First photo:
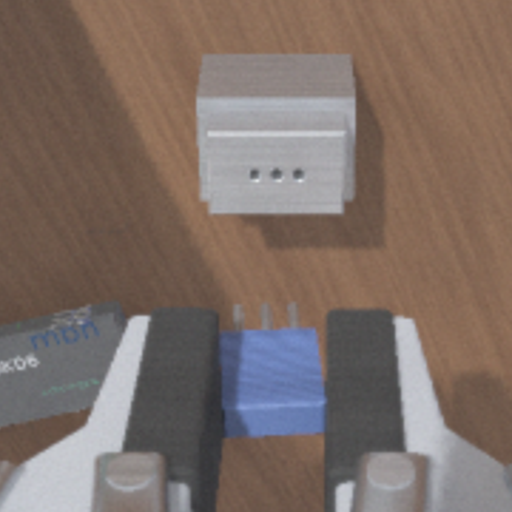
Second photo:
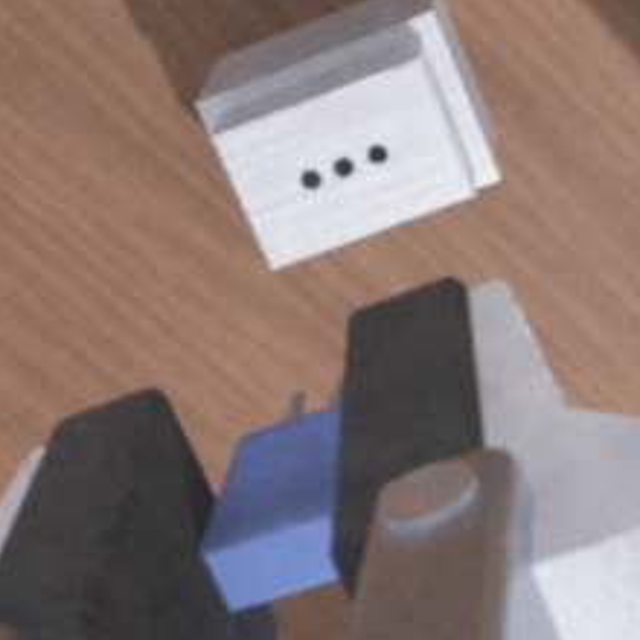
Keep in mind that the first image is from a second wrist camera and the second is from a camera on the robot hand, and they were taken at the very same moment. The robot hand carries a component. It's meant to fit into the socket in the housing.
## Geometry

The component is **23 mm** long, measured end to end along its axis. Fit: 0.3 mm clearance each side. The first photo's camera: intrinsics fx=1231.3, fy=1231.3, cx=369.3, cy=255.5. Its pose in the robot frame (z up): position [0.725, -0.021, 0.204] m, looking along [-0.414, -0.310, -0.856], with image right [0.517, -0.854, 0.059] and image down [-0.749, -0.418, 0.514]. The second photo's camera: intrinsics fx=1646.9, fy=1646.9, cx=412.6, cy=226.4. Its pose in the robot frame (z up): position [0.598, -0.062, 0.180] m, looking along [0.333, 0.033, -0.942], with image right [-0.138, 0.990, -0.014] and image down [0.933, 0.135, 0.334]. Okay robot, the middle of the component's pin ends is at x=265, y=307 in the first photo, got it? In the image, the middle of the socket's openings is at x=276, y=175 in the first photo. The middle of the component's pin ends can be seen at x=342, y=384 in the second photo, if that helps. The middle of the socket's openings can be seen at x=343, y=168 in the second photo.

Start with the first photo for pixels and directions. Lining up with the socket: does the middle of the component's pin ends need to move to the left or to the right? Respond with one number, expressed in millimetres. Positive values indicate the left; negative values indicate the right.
-1.2
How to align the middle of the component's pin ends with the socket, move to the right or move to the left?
right
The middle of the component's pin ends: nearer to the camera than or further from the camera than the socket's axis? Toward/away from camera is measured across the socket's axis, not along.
nearer
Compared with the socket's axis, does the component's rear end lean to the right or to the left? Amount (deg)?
right, 3°
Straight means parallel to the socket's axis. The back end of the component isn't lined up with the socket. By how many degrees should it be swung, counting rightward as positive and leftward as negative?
-3°
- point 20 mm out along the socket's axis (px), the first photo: x=275, y=238
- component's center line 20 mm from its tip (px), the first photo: x=272, y=404
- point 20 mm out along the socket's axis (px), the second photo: x=330, y=238
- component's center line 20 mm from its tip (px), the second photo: x=307, y=529
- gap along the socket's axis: 43.4 mm
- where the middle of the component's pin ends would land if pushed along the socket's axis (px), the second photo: x=367, y=194
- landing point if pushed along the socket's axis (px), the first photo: x=269, y=156
